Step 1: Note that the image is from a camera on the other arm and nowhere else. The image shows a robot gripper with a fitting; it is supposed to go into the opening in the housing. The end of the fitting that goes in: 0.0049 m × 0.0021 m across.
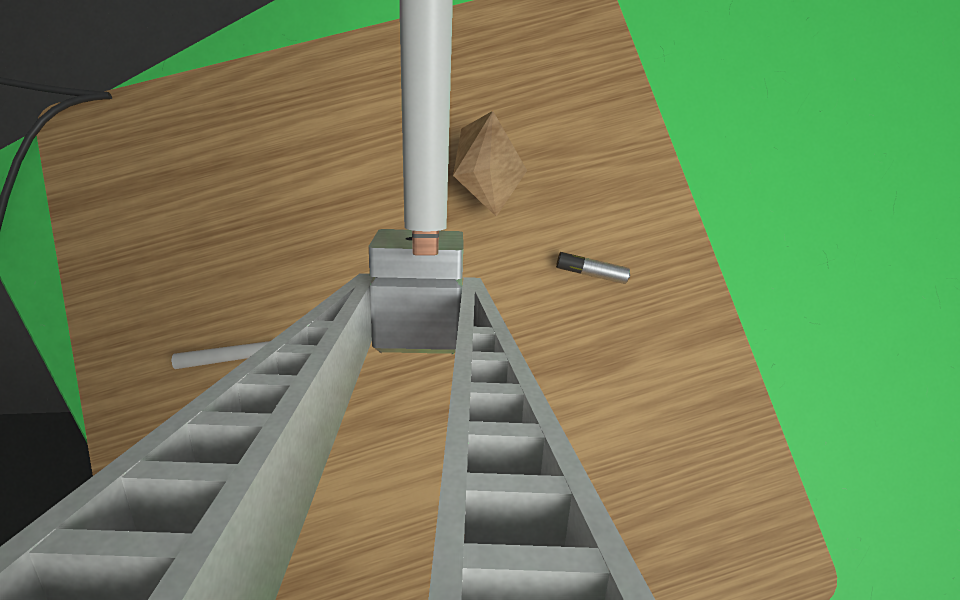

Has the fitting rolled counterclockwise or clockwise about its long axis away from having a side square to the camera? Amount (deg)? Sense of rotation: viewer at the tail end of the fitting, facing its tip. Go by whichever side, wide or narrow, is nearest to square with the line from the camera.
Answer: 4 degrees counterclockwise
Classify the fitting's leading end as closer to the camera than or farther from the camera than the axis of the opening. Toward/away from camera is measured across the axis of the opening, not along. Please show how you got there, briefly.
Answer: Tip at [425, 253], opening at [418, 238]
Gap along the axis ≈ 0.7 mm
Pushed straight in, it lands at [425, 257]
Its miss has a component of 18.2 px closer to the camera
Scale that way ≈ 1.32 px/mm
Offset = 18.2 / 1.32 = 13.8 mm
Answer: Closer
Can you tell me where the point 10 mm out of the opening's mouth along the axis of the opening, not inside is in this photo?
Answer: [418, 191]
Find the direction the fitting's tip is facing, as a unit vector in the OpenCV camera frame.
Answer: [-0.04, 0.93, 0.35]
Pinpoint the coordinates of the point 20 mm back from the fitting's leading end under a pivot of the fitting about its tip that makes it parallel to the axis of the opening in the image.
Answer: [425, 144]
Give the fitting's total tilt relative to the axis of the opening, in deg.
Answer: 0
